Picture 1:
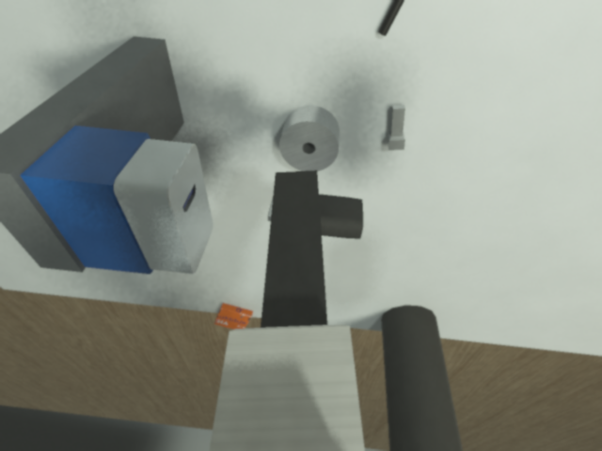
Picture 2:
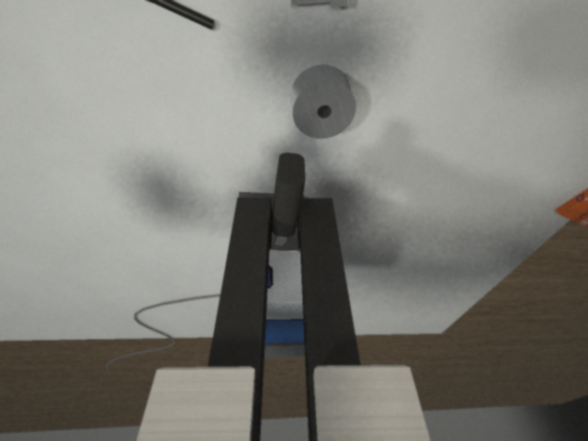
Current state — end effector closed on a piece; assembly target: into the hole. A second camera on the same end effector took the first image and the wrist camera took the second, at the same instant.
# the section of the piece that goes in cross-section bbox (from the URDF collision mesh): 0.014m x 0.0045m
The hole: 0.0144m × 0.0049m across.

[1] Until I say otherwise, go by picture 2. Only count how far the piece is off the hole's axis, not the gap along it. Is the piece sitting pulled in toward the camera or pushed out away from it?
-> Pushed out away from the camera, 2.8 mm.
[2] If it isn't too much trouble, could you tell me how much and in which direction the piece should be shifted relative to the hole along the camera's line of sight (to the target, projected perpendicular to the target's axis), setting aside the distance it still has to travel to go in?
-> 2.8 mm toward the camera
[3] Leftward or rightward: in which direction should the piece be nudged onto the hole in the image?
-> Leftward
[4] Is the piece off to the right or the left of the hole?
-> It's off to the right.
